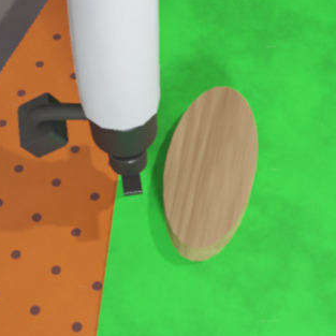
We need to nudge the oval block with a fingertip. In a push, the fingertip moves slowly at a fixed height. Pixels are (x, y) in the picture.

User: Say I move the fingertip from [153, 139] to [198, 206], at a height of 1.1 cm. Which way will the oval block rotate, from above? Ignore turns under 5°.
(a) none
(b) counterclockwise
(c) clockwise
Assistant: b
